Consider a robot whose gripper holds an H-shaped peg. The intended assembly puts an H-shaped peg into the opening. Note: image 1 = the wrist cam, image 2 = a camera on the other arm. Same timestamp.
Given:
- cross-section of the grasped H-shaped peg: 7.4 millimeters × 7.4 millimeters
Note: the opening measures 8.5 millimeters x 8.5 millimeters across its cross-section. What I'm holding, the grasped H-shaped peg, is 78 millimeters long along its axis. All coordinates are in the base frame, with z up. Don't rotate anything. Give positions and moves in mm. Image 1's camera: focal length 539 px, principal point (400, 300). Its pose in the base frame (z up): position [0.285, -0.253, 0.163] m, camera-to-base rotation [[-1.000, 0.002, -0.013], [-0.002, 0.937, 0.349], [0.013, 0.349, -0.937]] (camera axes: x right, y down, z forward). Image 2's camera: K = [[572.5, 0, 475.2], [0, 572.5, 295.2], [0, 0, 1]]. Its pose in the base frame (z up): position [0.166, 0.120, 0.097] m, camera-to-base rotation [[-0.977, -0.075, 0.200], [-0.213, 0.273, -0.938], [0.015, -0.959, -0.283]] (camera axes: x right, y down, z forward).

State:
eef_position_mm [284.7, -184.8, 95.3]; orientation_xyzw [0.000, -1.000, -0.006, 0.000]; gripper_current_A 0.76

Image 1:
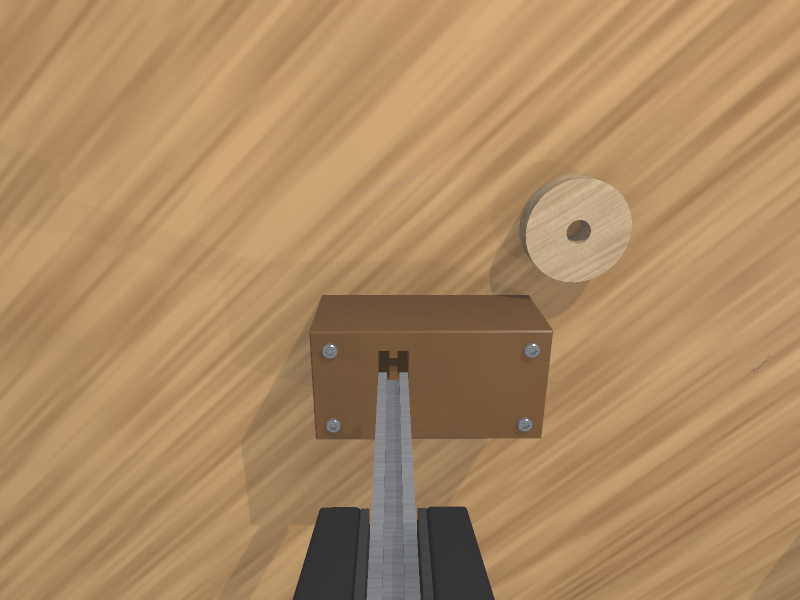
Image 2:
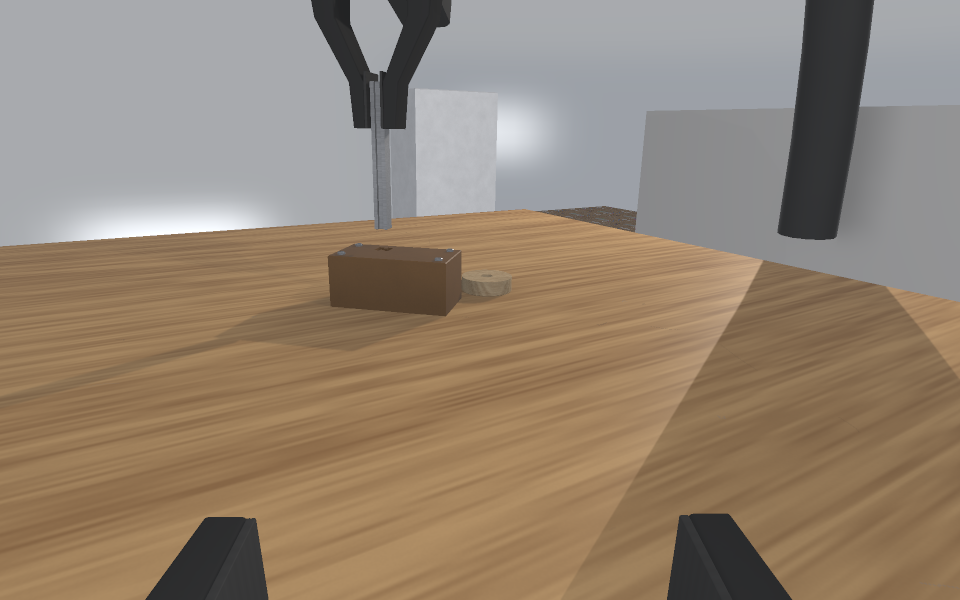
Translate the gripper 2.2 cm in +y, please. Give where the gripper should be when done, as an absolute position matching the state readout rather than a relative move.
[284.7, -162.8, 95.3]

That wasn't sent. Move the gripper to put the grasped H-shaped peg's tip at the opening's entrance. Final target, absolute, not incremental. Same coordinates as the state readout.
[284.6, -184.5, 83.5]
